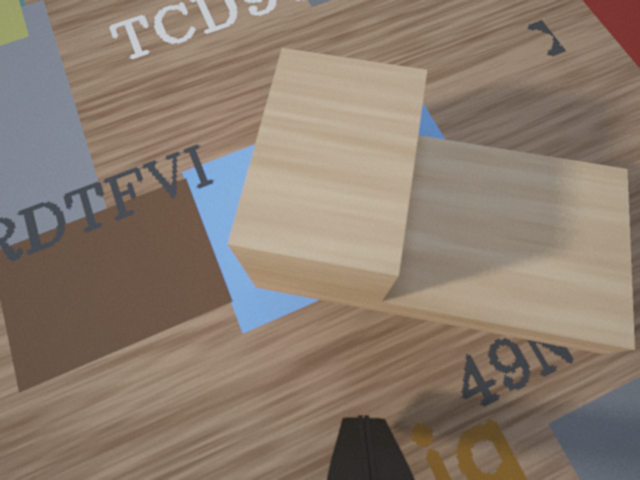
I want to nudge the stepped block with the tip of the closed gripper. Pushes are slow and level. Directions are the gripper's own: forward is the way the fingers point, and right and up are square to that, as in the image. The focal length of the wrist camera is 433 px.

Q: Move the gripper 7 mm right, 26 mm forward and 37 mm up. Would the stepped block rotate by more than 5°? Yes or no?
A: No

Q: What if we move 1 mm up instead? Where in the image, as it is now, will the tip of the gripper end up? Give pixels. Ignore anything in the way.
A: [362, 426]
